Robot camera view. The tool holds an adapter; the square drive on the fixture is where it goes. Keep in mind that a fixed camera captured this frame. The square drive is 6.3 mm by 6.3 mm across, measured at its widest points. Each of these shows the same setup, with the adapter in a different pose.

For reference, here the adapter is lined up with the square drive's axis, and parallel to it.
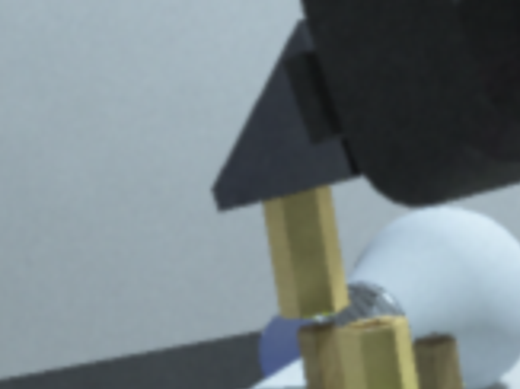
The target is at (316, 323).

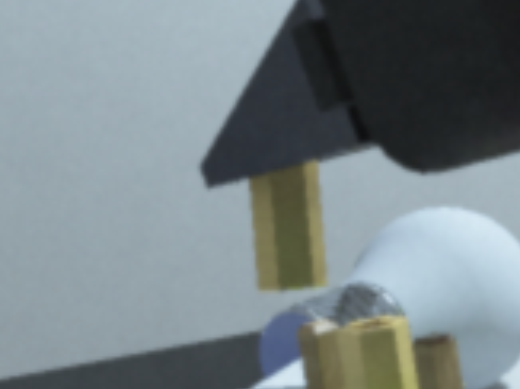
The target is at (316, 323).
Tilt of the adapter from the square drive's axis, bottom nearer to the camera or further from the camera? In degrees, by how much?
nearer, 7.8 degrees
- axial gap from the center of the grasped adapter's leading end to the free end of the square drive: 8 mm

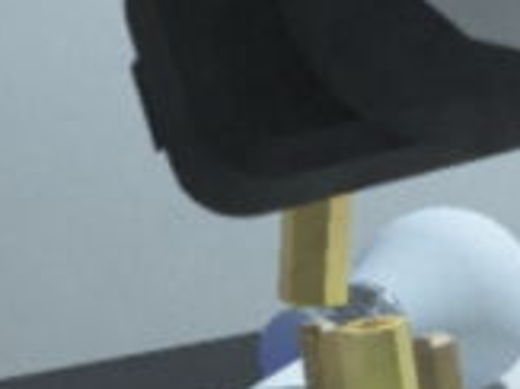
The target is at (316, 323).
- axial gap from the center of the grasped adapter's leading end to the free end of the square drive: 5 mm

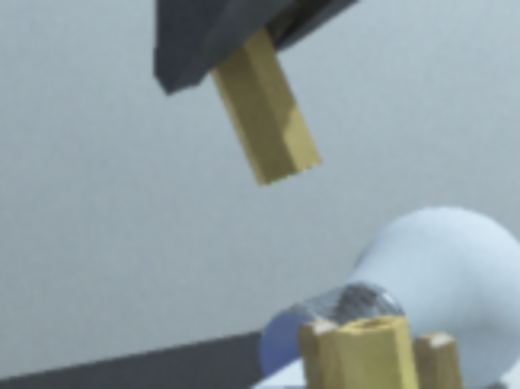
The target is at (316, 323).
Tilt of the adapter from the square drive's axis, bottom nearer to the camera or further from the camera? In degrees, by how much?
nearer, 5.0 degrees
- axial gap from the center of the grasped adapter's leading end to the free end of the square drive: 31 mm

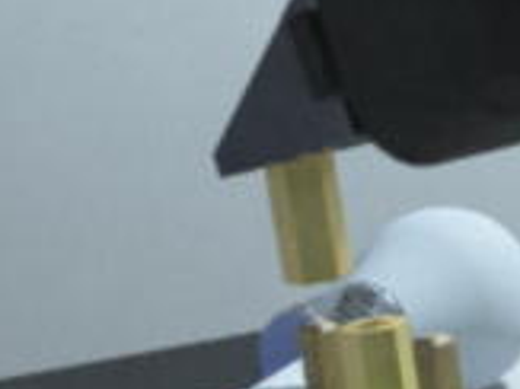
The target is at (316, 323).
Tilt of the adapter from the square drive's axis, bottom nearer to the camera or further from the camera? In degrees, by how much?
further, 1.4 degrees
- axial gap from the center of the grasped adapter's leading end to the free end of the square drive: 9 mm

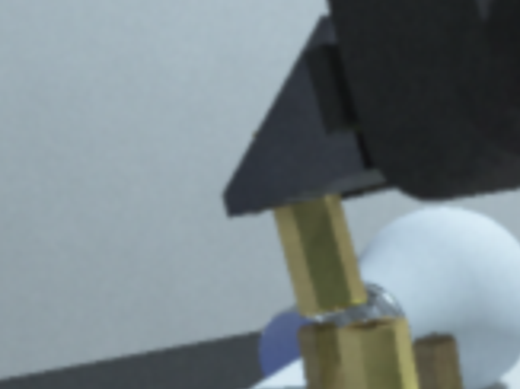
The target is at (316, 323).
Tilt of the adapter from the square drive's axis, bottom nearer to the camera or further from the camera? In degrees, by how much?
nearer, 15.3 degrees
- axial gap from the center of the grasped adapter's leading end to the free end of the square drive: 2 mm

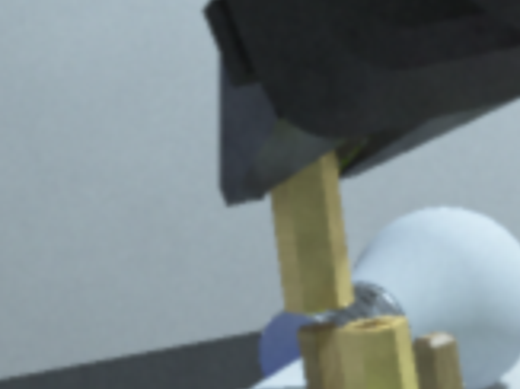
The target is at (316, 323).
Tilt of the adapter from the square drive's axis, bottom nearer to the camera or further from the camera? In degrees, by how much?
nearer, 1.4 degrees
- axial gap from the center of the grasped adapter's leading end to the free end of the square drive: 3 mm

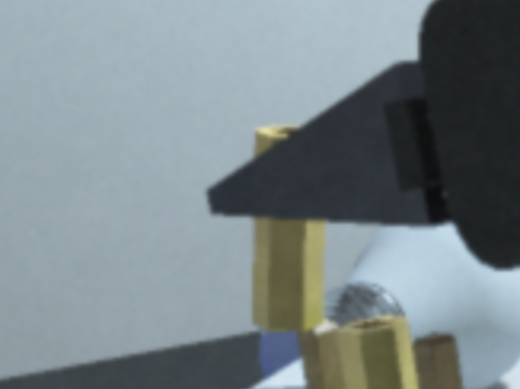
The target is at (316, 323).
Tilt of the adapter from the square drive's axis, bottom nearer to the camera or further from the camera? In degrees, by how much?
further, 3.6 degrees
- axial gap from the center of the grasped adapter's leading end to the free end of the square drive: 2 mm
